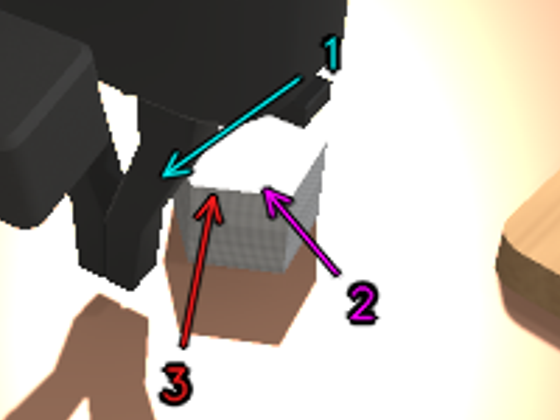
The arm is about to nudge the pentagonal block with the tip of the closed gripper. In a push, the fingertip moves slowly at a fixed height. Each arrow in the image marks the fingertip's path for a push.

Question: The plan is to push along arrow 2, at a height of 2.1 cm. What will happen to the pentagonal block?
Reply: It slides along with almost no turn.
